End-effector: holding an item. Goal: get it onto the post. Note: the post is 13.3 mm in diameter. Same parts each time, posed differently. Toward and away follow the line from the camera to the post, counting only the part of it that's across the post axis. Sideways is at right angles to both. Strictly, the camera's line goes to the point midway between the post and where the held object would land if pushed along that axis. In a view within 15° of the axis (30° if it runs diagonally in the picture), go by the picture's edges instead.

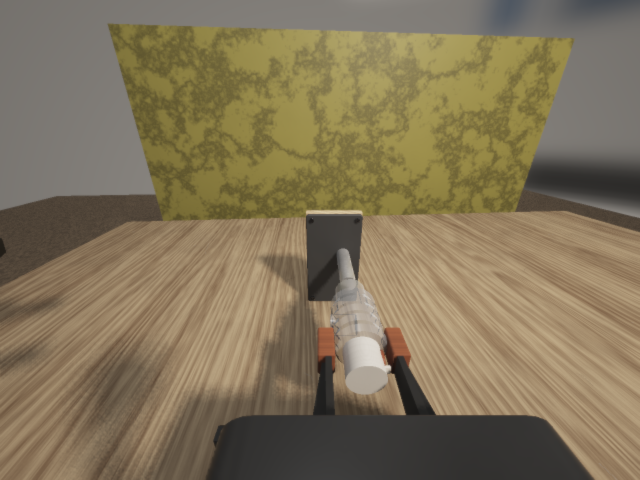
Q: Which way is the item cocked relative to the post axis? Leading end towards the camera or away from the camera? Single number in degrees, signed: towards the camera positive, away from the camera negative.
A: 0.0

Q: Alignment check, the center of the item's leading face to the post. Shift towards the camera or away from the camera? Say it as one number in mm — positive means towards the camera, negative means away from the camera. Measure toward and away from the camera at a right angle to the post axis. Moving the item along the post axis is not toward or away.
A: 0.0
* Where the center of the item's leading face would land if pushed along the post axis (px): (348, 284)
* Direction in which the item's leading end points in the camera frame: [0.00, -0.41, 0.91]

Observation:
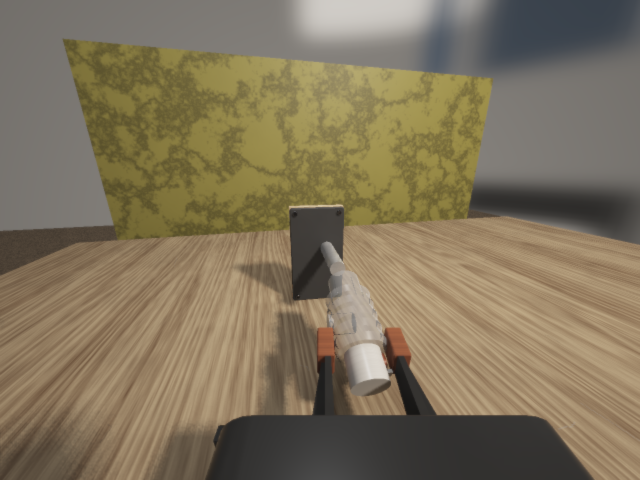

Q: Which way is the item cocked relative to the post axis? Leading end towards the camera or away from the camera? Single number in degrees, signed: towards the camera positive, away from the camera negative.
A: 17.1

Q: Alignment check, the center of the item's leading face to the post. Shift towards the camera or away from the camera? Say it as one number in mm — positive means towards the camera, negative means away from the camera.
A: 1.4
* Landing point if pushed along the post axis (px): (337, 270)
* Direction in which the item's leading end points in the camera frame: [-0.12, -0.60, 0.79]

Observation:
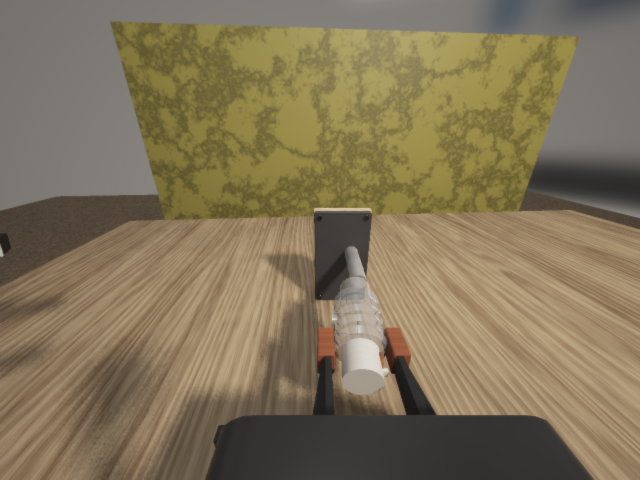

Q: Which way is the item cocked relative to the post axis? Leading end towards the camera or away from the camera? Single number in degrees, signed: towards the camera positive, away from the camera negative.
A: 2.1

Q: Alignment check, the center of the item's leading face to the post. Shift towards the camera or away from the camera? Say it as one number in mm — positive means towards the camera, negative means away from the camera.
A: 0.1
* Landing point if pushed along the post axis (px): (353, 283)
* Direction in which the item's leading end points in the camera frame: [0.07, -0.45, 0.89]

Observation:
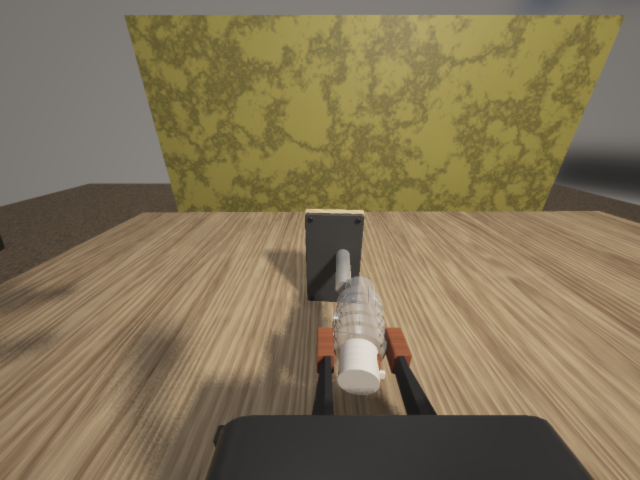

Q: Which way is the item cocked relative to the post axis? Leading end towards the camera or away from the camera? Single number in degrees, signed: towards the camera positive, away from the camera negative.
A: 1.7

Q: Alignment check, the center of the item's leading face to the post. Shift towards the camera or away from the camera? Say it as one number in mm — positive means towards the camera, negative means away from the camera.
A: -0.5
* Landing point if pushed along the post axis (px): (359, 287)
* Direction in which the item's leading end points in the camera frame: [0.15, -0.47, 0.87]

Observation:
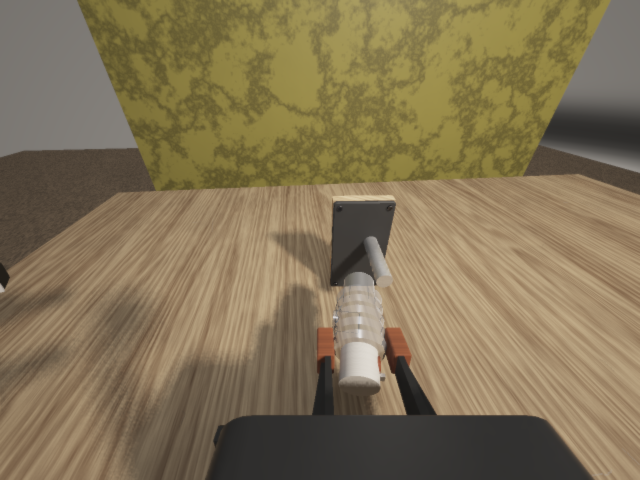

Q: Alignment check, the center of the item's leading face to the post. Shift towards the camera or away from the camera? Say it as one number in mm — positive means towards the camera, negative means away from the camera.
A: -8.5
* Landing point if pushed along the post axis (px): (358, 280)
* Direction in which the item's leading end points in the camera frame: [0.13, -0.57, 0.81]

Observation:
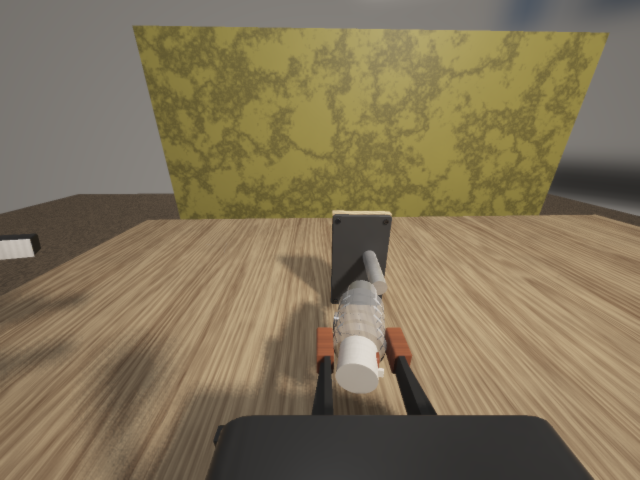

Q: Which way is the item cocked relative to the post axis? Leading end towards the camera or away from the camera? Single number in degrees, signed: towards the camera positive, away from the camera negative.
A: -3.2
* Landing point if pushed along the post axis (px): (361, 290)
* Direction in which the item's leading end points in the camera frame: [0.19, -0.38, 0.90]

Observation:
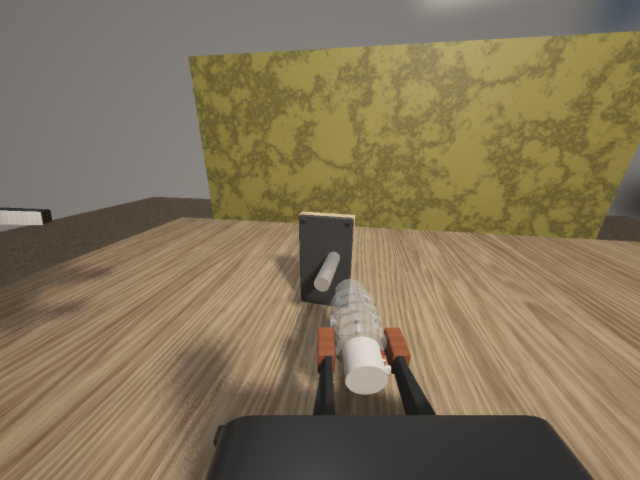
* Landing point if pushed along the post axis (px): (350, 289)
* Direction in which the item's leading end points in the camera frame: [0.00, -0.41, 0.91]

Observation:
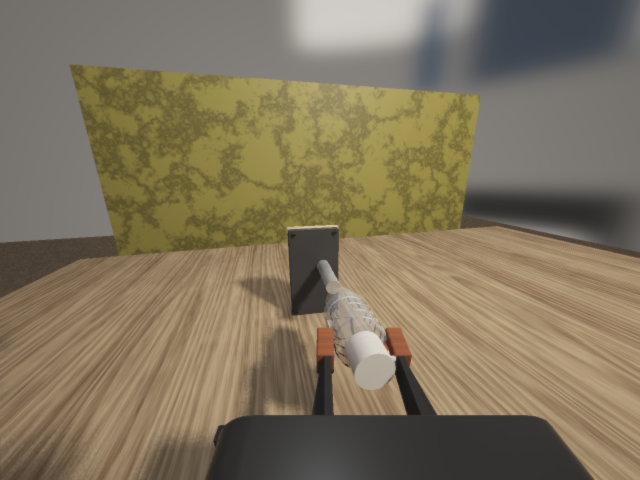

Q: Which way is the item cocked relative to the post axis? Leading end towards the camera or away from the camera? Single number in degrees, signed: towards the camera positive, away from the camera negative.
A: -2.1

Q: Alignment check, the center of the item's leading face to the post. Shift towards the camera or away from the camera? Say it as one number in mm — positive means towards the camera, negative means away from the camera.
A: -1.8
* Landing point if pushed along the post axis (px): (332, 285)
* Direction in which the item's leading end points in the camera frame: [-0.16, -0.23, 0.96]
